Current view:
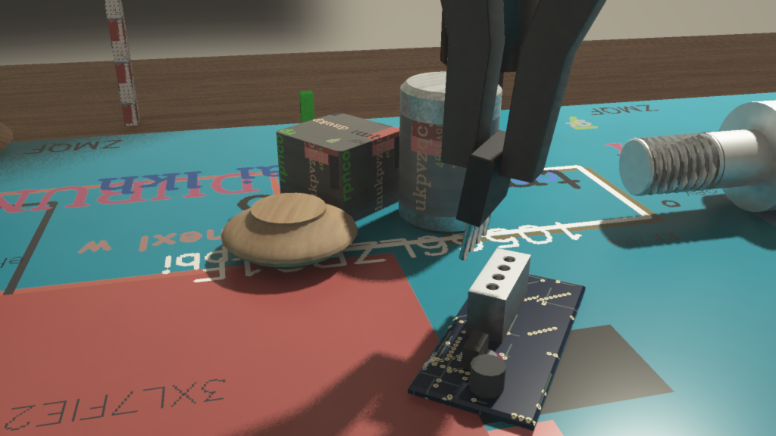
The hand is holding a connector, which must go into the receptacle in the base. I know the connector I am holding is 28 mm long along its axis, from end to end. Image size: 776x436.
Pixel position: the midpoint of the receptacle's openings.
(501, 272)
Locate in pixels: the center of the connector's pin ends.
(473, 245)
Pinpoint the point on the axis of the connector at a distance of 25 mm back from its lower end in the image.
(493, 157)
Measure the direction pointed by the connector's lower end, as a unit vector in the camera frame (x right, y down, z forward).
[-0.14, 0.87, 0.48]
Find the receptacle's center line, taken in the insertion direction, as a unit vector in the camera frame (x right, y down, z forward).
[0.00, 0.91, 0.42]
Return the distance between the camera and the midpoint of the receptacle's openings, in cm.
17.2 cm
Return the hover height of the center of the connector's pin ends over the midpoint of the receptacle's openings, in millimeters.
3.5 mm
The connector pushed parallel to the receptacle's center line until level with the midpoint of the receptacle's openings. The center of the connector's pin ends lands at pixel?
(472, 257)
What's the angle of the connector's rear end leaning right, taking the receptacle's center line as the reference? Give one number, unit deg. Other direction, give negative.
8
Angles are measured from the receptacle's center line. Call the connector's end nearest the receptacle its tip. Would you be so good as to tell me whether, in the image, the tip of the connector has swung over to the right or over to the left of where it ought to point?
It has swung 8° over to the left.
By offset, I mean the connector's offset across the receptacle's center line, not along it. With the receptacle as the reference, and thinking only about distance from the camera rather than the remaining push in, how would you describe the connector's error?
Further from the camera than the target
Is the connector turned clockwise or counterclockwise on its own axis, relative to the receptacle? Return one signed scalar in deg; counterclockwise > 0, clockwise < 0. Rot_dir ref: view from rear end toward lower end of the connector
-2
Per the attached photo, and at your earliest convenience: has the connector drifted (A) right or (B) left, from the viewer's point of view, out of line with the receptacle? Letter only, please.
B
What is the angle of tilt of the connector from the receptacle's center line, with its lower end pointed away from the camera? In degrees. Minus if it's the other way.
2
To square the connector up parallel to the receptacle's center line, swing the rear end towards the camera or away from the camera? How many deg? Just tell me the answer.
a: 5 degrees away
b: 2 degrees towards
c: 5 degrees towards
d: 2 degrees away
d
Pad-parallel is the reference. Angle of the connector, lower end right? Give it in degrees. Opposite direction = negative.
-5
